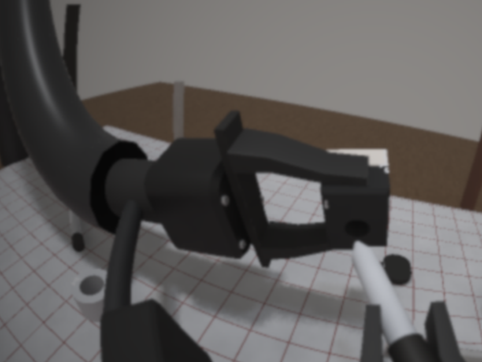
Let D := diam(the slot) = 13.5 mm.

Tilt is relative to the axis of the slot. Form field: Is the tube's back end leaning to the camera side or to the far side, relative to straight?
The back end leans 11.3° to the camera side.
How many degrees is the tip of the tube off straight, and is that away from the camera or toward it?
11.3°, away from the camera
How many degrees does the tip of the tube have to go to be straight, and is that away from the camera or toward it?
11.3°, toward the camera
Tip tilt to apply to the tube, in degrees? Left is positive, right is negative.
-16.5°
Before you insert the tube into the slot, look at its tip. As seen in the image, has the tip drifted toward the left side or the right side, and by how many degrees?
The left side, 16.5 degrees
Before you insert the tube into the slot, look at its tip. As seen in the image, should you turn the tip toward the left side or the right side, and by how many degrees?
The right side, 16.5 degrees
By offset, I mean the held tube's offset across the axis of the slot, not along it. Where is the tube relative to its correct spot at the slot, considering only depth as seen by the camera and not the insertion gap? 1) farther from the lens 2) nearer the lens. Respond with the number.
2
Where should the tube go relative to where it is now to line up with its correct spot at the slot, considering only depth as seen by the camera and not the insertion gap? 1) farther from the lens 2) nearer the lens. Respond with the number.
1
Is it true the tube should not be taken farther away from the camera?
No
